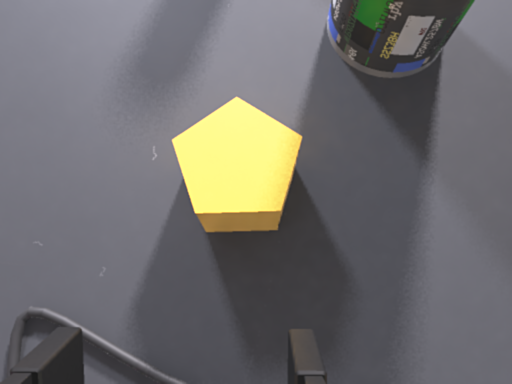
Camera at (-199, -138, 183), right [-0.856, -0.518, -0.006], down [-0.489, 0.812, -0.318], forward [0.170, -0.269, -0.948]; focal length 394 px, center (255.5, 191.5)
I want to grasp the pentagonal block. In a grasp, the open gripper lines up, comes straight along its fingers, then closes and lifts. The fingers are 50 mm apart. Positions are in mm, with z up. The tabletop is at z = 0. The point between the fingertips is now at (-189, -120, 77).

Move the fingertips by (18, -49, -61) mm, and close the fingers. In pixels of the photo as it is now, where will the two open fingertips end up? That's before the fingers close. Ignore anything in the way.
(182, 222) and (297, 223)

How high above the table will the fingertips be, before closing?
16 mm

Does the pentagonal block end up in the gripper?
Yes
